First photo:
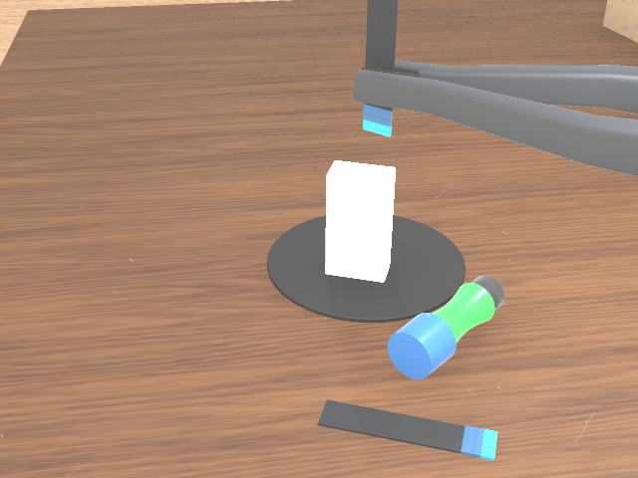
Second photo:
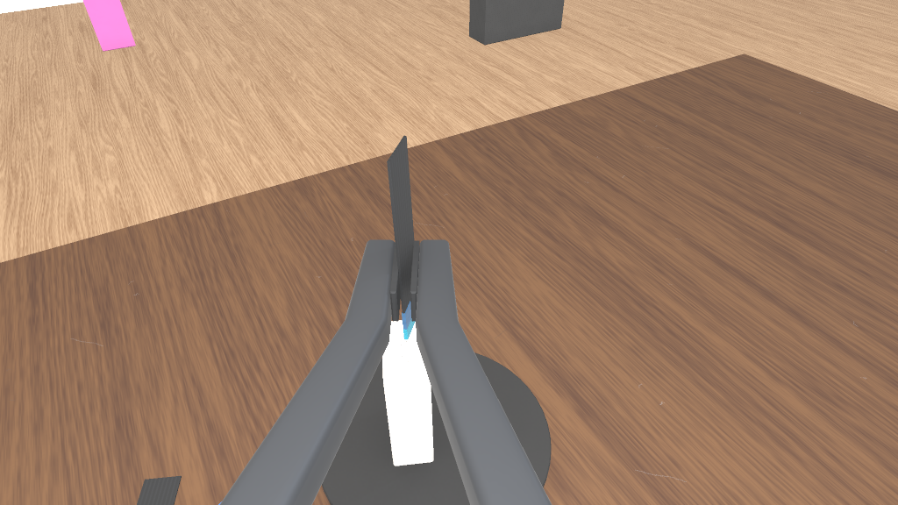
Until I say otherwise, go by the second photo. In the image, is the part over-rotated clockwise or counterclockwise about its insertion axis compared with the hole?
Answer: clockwise
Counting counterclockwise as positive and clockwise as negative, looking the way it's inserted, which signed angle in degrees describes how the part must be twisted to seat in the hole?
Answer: 21.3°
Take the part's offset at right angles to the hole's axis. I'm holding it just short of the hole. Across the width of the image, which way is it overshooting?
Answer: To the right.
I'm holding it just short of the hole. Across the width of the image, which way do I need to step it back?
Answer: To the left.
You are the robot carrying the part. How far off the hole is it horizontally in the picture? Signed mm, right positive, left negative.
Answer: +2.8 mm
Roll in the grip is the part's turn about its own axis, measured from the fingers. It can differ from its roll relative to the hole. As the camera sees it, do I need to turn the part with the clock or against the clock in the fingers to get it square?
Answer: against
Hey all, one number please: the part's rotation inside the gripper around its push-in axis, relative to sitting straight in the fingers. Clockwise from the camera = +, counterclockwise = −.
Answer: 14.6°
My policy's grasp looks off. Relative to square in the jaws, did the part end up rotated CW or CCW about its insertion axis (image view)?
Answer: CW
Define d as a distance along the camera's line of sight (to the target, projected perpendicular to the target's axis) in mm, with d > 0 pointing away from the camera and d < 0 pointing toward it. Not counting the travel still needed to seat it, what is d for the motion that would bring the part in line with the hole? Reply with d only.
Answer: 4.7
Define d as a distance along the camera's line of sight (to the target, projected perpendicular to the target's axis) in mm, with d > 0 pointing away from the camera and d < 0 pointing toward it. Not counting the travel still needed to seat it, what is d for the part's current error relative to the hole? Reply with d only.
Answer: -4.7
